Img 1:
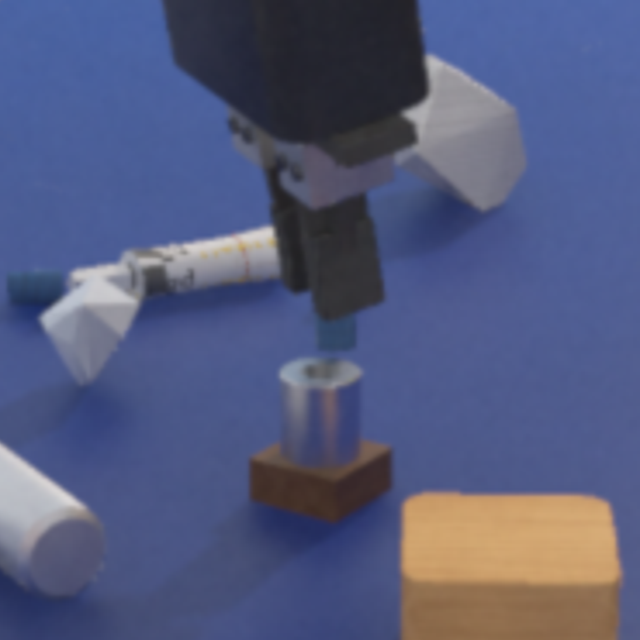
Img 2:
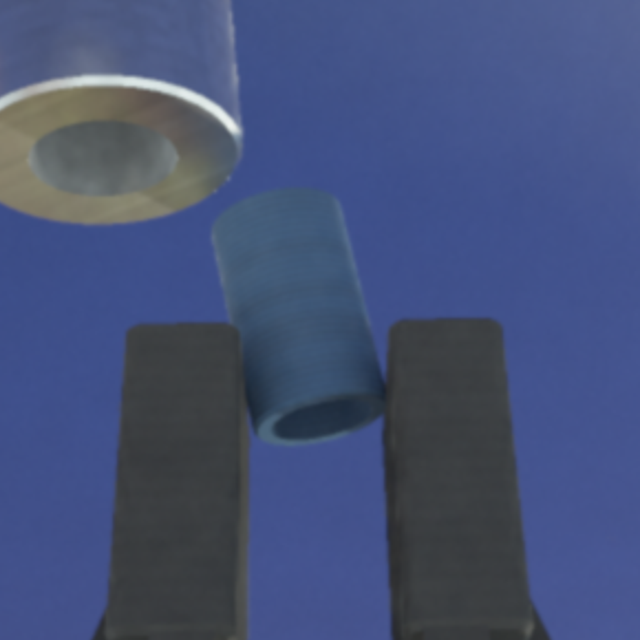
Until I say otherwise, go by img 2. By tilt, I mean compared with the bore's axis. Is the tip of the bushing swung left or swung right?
It's swung left.
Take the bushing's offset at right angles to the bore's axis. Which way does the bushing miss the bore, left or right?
right
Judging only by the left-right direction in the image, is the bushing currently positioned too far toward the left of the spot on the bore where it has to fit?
No
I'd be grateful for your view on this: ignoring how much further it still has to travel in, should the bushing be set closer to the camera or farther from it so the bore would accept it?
closer
